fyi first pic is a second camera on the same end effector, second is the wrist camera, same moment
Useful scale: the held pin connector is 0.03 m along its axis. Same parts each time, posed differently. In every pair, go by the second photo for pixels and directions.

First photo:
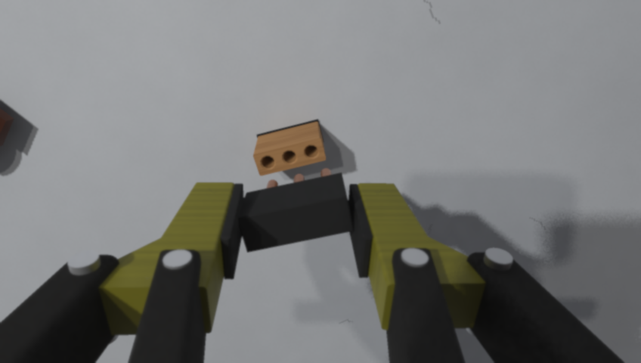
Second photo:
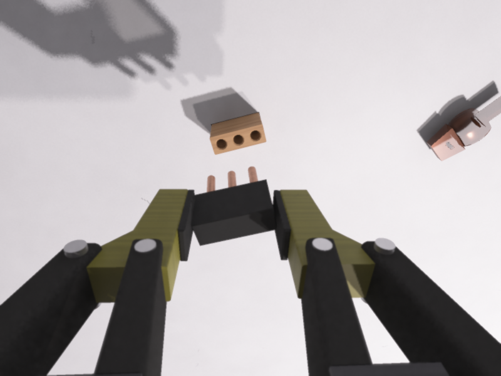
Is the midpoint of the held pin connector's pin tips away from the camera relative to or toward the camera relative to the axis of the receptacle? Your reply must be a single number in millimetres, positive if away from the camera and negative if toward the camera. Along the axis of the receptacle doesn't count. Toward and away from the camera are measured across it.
4

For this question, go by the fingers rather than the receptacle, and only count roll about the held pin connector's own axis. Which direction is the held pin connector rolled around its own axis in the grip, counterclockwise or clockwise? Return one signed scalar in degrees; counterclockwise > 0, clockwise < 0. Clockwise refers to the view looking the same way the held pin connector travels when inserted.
13.8

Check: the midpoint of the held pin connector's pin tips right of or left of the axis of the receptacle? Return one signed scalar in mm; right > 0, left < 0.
-3

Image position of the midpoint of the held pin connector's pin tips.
[231, 174]

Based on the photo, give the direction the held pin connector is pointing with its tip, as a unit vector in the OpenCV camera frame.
[-0.09, -0.57, 0.81]

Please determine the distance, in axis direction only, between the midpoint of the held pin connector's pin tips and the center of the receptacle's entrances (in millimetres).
26 mm

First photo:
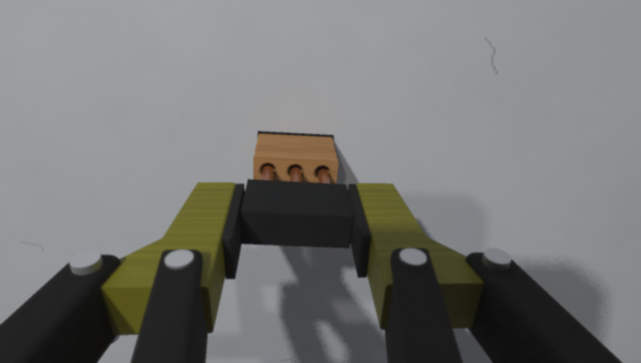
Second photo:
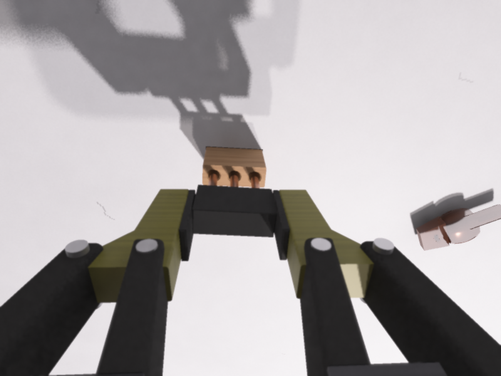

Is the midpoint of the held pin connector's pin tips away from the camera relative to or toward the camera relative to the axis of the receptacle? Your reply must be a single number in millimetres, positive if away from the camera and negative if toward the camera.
1

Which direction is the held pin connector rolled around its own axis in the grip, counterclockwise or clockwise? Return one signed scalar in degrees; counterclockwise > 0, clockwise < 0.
-3.3

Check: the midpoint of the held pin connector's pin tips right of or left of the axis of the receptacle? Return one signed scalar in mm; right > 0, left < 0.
0

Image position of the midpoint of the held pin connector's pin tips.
[234, 178]

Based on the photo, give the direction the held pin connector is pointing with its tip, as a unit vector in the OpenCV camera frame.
[-0.05, -0.48, 0.88]

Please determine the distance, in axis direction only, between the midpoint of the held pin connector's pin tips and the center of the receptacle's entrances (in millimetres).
1 mm

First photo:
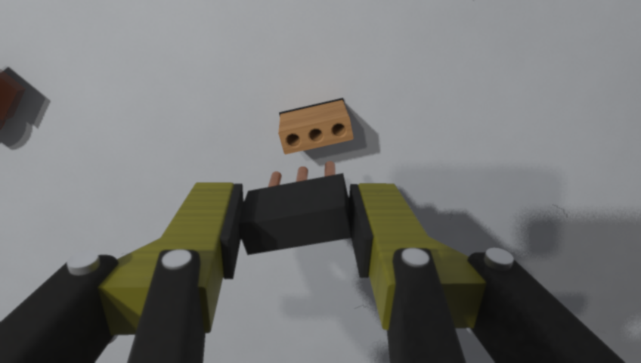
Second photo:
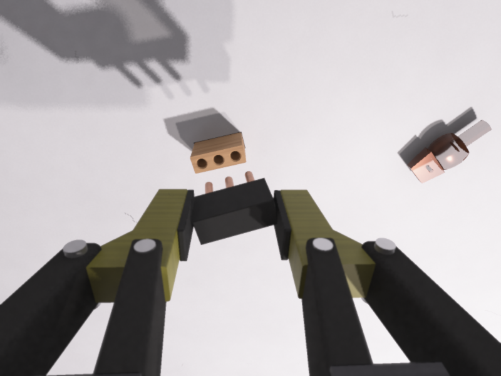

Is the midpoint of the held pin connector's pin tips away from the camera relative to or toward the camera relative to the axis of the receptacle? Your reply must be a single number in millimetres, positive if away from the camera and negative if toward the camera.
-2

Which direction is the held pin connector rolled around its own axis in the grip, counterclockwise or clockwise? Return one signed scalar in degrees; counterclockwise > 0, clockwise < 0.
14.8

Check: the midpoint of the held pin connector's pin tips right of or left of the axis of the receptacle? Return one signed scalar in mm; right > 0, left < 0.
5

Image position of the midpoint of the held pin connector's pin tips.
[228, 180]

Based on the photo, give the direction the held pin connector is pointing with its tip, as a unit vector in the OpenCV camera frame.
[-0.15, -0.45, 0.88]

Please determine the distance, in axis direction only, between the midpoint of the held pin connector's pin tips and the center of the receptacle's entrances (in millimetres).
24 mm
